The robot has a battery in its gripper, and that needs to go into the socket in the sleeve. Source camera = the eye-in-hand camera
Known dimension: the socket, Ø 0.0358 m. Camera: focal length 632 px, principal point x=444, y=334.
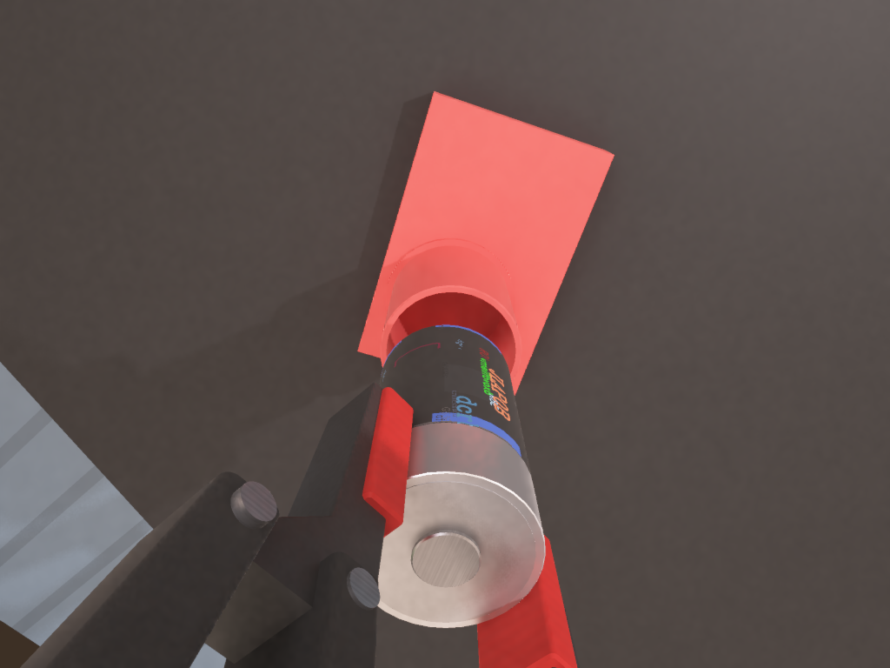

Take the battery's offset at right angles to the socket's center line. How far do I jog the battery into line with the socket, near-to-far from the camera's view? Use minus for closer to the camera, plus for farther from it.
-1.4 mm
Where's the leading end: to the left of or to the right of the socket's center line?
left
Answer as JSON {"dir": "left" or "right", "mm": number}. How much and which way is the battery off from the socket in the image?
{"dir": "left", "mm": 1.5}
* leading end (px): x=445, y=384
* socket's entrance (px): x=451, y=353
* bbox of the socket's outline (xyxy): [386, 292, 515, 409]
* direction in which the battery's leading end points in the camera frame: [0.00, -0.39, 0.92]
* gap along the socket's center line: 15.7 mm
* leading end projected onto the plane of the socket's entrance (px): x=445, y=357
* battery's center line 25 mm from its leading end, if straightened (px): x=445, y=437
